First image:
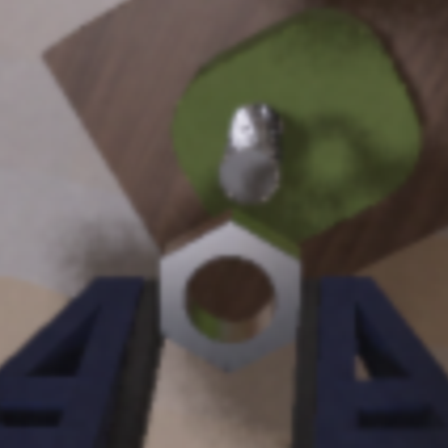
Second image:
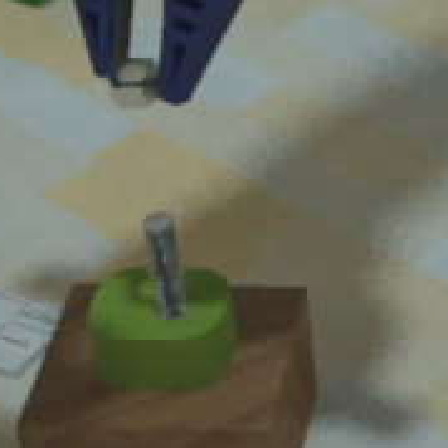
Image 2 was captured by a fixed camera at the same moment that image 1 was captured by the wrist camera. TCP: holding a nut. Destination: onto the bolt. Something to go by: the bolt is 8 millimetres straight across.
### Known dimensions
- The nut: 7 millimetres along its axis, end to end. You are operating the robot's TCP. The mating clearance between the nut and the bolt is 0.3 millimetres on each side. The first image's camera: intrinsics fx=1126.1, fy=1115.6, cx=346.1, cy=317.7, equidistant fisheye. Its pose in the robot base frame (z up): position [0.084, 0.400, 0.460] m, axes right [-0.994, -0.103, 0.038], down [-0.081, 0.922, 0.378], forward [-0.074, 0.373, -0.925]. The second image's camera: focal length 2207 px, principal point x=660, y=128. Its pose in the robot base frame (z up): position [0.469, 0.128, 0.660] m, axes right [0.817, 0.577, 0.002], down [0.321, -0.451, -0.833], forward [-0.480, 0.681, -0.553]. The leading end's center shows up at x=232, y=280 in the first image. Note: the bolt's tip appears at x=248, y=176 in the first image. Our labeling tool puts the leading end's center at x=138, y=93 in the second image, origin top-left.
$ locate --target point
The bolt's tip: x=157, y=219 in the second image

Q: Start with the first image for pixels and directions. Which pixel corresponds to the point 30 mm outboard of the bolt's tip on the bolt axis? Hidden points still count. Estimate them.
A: x=236, y=248
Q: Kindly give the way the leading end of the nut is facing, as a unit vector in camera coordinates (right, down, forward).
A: [-0.06, -0.30, 0.95]
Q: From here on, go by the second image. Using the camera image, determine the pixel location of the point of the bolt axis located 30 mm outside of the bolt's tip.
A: x=143, y=125
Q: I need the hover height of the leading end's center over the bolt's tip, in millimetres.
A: 40 mm
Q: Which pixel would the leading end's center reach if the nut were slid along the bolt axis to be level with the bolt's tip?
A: x=157, y=219
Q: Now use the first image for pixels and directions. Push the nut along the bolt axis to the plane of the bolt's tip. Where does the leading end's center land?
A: x=250, y=176
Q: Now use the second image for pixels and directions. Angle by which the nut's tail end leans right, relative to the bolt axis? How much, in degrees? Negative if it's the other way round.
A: -4
